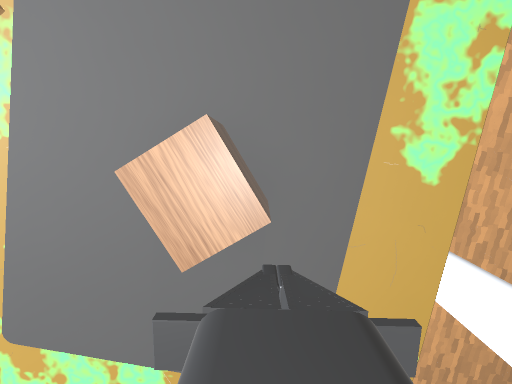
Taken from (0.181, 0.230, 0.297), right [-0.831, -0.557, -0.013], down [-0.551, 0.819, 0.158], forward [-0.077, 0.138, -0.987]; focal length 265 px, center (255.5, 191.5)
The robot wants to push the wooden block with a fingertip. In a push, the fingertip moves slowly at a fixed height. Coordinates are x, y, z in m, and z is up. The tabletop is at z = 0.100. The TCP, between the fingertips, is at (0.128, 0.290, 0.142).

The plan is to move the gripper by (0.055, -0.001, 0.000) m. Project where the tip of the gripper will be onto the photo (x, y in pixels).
(203, 229)

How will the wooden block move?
It slides, and turns clockwise by about 30° (seen from above).

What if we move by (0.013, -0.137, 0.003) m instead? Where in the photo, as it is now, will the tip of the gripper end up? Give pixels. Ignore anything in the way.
(402, 71)

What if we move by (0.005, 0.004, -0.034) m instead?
(265, 257)

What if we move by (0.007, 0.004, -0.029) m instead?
(262, 258)

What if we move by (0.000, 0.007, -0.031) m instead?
(267, 265)
